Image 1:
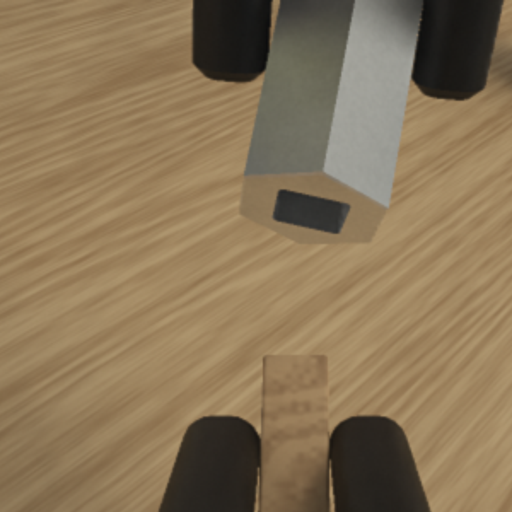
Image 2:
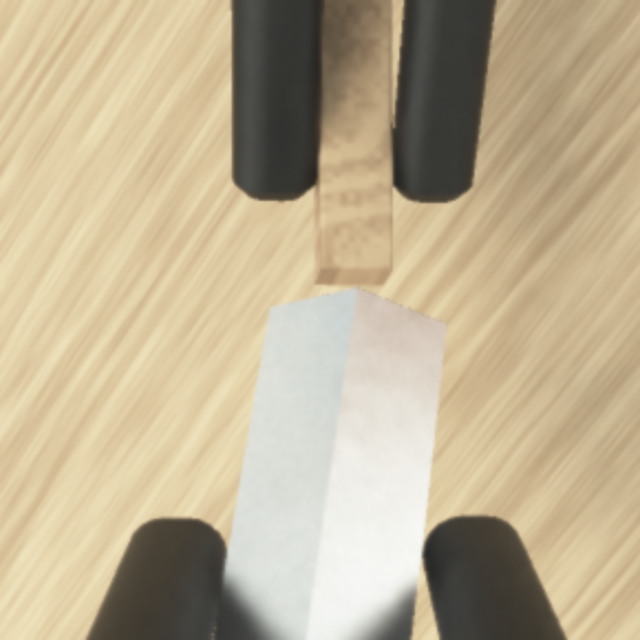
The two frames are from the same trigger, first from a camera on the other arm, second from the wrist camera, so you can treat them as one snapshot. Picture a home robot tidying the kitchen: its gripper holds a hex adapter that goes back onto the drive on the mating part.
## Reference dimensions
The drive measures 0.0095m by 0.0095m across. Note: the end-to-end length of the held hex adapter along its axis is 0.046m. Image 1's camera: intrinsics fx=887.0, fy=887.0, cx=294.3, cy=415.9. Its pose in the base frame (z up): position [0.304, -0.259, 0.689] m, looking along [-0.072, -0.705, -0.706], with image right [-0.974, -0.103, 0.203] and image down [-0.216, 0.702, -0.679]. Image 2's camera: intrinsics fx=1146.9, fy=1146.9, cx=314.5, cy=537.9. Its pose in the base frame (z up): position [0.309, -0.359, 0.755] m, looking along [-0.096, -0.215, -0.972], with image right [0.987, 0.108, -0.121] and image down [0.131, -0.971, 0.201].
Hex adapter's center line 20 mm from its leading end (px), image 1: (334, 85)
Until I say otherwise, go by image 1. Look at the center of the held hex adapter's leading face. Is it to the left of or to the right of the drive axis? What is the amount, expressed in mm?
2 mm right
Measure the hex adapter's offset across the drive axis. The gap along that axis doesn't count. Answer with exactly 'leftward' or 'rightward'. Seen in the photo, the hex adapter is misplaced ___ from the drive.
rightward
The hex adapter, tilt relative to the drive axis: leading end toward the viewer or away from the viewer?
Away
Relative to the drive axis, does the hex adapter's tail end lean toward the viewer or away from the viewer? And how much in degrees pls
18° toward
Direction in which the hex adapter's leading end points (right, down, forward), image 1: [-0.18, 0.96, -0.23]
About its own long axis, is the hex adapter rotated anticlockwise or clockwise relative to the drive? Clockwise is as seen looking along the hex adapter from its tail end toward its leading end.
Anticlockwise
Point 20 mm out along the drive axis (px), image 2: (354, 427)
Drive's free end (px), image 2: (353, 277)
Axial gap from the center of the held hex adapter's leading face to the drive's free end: 12 mm
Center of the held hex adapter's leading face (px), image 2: (358, 339)
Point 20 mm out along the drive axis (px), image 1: (296, 271)
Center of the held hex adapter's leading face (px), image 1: (310, 212)
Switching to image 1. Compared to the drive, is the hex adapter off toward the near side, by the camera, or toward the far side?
Toward the near side, 21 mm.
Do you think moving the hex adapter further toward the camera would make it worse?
Yes
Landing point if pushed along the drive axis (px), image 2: (358, 231)
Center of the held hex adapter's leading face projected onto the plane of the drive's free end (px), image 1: (310, 282)
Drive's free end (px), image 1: (295, 373)
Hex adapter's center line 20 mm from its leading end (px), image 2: (336, 500)
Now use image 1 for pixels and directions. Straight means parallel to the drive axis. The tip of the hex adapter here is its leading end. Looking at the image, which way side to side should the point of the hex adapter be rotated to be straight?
Right
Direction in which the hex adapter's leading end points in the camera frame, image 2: [0.14, -0.93, 0.33]
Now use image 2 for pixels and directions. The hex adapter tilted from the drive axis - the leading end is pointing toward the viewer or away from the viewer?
Away
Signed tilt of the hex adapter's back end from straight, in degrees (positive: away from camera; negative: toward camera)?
-19°
